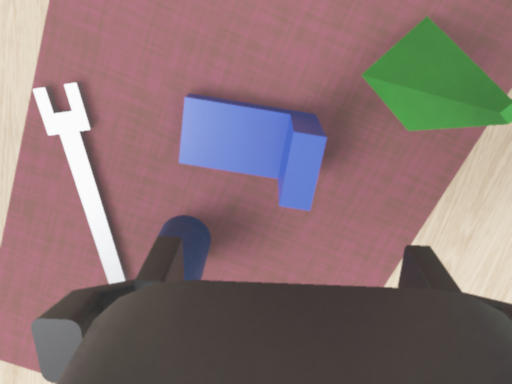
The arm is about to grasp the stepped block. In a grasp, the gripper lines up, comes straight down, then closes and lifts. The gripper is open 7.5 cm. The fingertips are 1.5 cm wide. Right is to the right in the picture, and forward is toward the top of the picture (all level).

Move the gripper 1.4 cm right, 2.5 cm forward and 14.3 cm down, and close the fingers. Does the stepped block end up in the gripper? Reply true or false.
false
